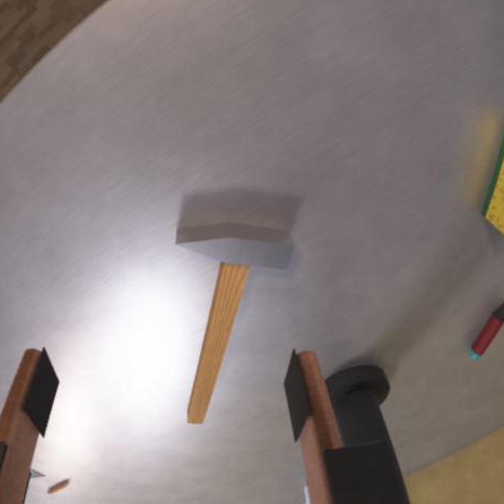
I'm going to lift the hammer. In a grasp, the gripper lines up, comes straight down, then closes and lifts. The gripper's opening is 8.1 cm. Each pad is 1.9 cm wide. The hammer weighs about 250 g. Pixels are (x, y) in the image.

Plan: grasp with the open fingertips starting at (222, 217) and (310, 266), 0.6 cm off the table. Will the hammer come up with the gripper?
No
